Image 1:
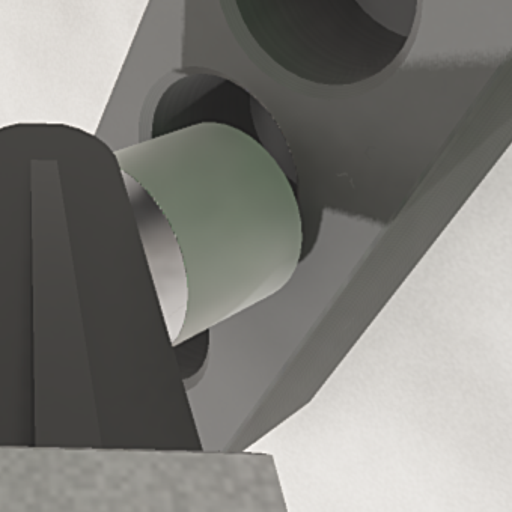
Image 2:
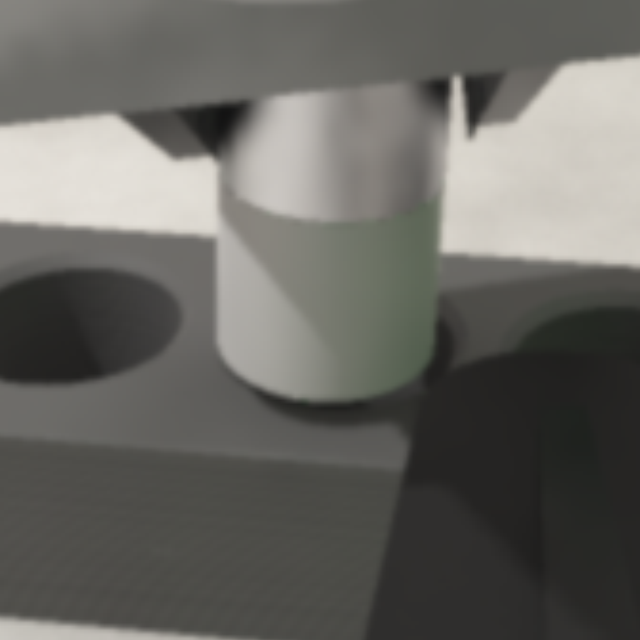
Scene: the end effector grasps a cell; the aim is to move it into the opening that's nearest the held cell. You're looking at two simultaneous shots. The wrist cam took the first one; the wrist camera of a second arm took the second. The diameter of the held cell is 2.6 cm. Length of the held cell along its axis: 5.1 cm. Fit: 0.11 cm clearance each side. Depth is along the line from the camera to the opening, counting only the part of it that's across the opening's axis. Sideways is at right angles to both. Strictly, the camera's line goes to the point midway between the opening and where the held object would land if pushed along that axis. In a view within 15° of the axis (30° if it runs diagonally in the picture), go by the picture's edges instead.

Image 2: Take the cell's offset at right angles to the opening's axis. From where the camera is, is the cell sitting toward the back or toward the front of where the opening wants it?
front
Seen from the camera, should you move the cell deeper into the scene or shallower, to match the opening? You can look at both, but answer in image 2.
Deeper
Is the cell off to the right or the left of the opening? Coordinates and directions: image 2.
It's off to the left.
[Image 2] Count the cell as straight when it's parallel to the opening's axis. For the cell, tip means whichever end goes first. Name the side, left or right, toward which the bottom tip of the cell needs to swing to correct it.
right
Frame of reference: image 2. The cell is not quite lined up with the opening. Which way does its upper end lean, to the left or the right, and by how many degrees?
To the right, 4.1°
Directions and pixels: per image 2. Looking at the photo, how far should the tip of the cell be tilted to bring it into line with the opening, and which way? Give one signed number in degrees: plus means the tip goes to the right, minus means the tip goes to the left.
4.1°
